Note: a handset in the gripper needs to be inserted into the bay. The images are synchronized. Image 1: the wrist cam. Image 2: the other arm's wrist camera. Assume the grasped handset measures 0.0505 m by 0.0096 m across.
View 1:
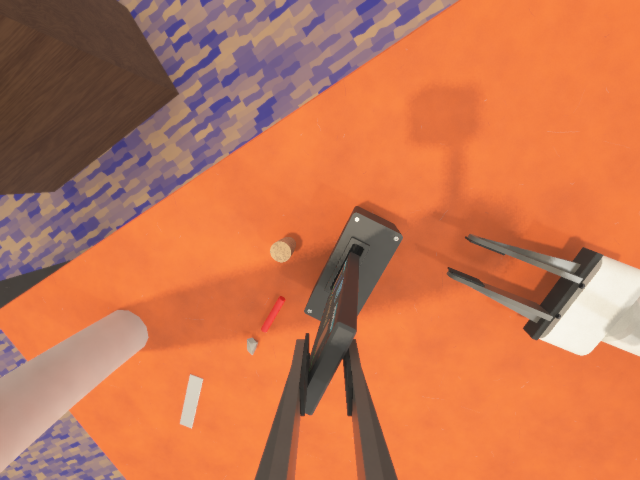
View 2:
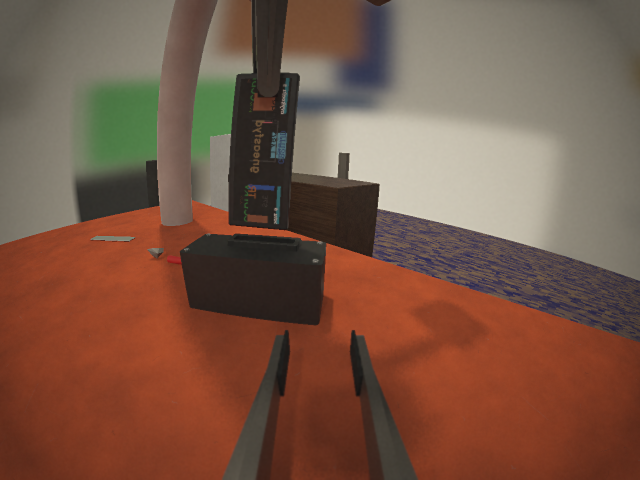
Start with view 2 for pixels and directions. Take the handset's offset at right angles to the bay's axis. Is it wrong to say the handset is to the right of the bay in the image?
Yes

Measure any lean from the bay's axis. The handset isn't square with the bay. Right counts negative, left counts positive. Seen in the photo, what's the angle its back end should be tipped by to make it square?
2.5°

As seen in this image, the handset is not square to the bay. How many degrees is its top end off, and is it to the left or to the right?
2.5 degrees, to the right

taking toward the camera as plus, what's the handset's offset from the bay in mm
-2 mm

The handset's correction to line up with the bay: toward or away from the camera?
Toward
